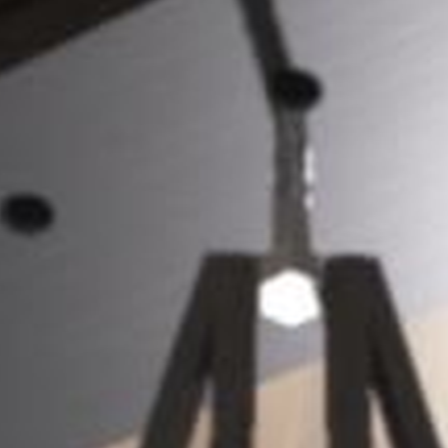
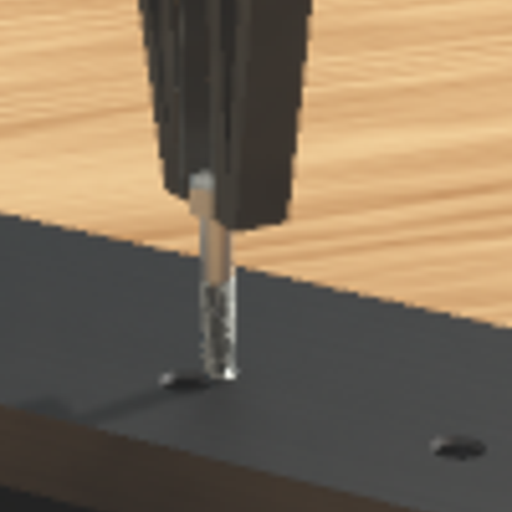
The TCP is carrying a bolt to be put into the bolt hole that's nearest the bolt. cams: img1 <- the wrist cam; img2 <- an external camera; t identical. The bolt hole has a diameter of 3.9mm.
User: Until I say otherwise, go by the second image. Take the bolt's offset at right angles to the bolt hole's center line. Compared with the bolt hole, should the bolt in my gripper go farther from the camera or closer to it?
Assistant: It should go closer to the camera.

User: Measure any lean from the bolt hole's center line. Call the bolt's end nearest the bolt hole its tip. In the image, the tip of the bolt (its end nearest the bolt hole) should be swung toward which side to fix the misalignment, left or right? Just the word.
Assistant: left

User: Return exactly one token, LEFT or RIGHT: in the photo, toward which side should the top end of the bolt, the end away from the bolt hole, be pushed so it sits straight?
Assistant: RIGHT

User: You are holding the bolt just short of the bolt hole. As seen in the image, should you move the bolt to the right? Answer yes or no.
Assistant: No
